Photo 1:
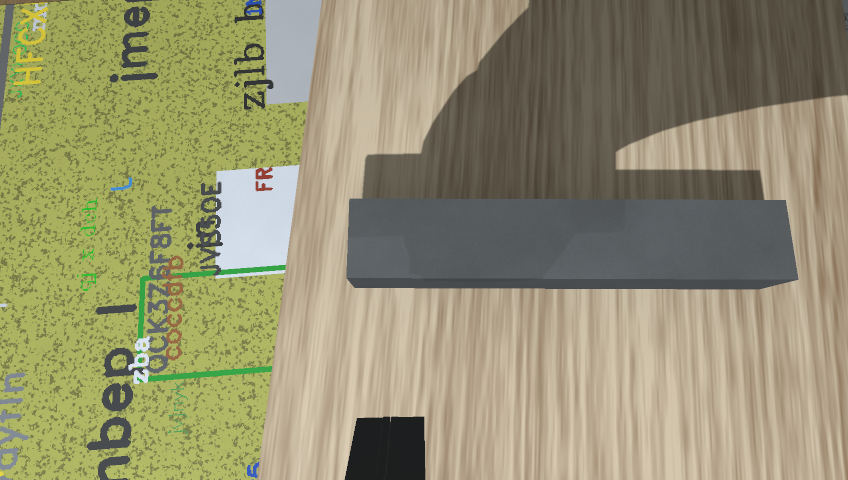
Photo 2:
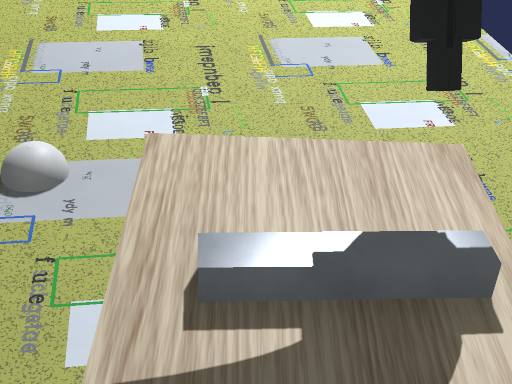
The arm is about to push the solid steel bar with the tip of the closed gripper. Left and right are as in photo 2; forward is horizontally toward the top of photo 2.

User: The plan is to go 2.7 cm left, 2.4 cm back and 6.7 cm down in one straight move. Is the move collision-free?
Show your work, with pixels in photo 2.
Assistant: Path of the gripper's tip: (443, 90) to (391, 198)
Height above the table: 9.6 cm to 2.9 cm
Nothing is in the way.
Answer: Yes
